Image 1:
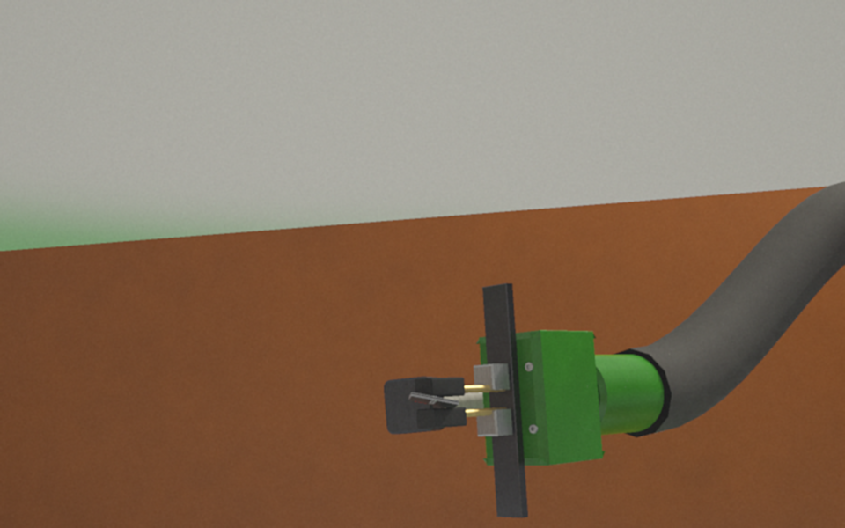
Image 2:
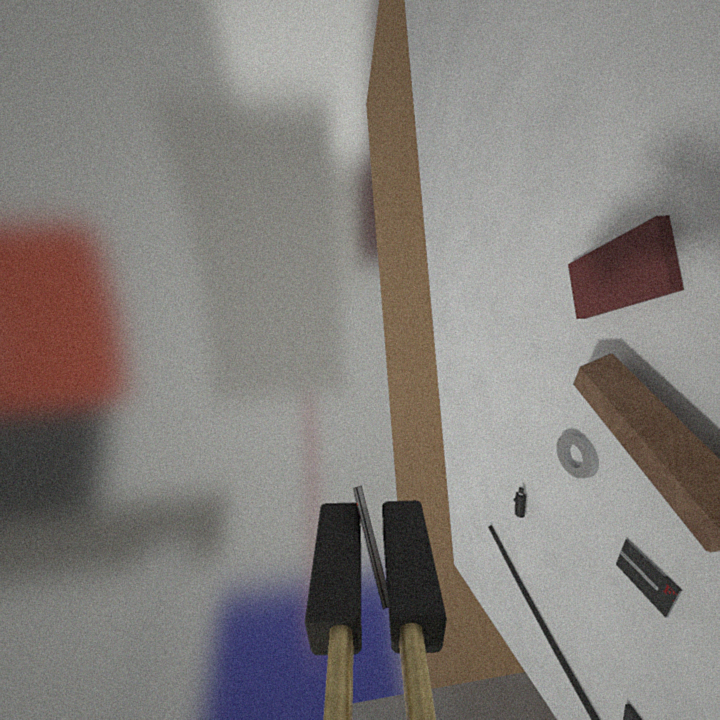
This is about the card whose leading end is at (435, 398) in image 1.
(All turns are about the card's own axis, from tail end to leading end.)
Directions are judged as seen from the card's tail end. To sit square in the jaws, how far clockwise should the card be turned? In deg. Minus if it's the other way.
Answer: 14
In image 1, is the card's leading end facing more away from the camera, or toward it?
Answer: toward
